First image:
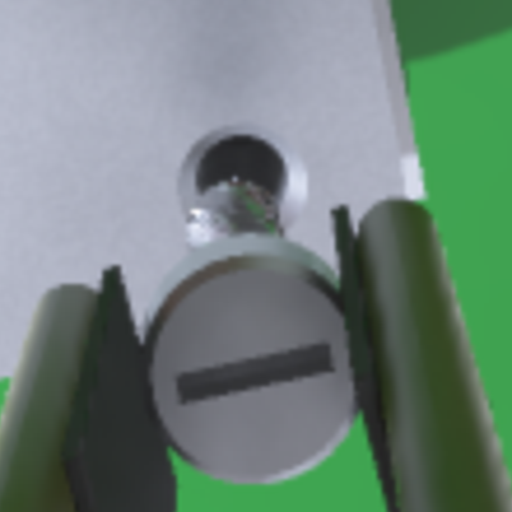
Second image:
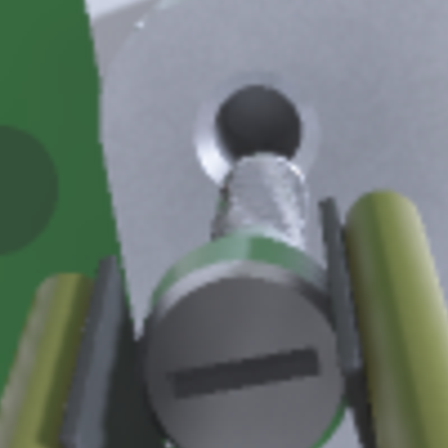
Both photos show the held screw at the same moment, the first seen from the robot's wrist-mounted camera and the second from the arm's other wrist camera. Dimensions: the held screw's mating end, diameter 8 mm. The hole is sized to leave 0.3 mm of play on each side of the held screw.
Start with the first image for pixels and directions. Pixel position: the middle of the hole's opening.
(242, 186)

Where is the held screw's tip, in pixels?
(234, 225)

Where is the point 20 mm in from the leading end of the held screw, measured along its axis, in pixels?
(244, 298)

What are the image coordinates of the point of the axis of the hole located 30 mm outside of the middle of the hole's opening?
(249, 338)

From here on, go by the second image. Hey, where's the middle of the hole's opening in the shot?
(257, 133)

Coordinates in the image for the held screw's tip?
(264, 196)

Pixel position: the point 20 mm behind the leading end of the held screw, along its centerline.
(254, 284)

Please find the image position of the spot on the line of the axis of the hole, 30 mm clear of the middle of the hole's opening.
(249, 195)

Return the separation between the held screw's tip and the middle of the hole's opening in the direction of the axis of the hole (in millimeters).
16 mm

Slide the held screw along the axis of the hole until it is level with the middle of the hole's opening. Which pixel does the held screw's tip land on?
(267, 164)

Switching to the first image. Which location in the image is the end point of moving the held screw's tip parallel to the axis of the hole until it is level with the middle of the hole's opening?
(232, 156)

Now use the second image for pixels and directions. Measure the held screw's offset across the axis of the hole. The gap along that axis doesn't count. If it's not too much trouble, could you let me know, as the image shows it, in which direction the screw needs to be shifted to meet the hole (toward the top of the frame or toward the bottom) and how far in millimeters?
Toward the top of the frame, 3 mm

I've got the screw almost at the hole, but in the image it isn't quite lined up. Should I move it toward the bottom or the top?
top

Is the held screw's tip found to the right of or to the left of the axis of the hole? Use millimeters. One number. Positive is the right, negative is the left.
1

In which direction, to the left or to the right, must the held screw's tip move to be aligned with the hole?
Left

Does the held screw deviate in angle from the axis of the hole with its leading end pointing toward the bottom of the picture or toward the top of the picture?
Up

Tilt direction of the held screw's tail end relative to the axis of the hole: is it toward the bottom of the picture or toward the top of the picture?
Down

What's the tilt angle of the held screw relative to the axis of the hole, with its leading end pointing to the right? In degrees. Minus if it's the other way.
1

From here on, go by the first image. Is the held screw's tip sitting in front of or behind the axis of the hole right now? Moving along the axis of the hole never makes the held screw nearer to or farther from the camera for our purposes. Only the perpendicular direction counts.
In front

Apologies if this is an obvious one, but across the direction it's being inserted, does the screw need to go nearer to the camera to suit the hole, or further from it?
further
